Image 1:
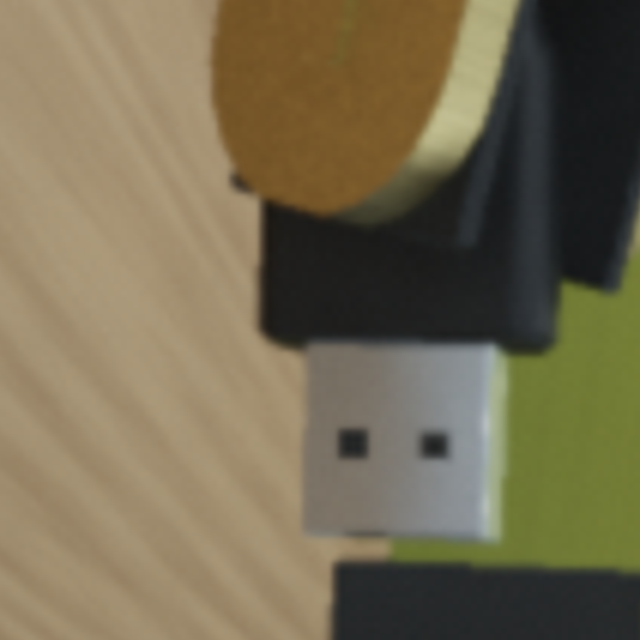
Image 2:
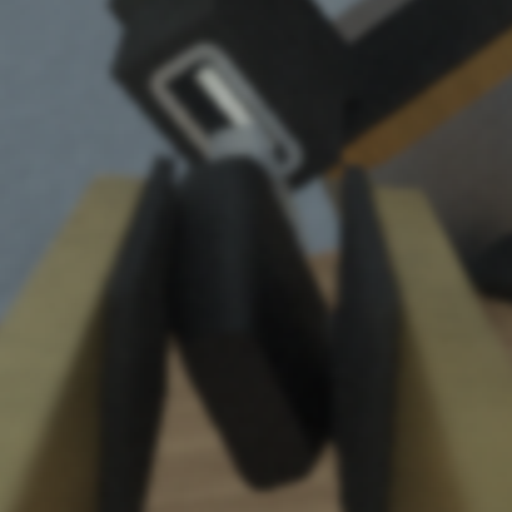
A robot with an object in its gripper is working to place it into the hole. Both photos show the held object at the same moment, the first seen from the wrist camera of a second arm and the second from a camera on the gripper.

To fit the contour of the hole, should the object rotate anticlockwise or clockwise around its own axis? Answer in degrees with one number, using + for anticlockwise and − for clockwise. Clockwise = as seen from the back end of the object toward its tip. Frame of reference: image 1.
+14.2
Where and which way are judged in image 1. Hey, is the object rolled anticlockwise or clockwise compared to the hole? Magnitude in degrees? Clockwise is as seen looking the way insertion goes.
Clockwise, 14.2 deg
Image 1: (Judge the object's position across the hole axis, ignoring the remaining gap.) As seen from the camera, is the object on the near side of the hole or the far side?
far
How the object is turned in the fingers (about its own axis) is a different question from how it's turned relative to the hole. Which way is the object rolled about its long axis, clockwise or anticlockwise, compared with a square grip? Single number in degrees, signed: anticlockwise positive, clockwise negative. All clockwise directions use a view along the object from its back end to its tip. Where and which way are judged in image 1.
+24.9
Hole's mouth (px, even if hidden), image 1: [492, 569]
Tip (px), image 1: [400, 538]
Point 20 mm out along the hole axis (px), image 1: [503, 249]
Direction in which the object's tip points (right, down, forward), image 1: [-0.04, 1.00, 0.06]
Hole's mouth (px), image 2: [227, 121]
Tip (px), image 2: [259, 182]
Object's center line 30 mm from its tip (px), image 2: [250, 378]
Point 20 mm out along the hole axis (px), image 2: [211, 238]
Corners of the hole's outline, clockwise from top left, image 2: [161, 83], [207, 53], [292, 157], [247, 186]
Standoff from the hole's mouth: 1.7 mm
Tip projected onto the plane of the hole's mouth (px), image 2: [260, 172]
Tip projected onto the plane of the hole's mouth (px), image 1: [399, 566]
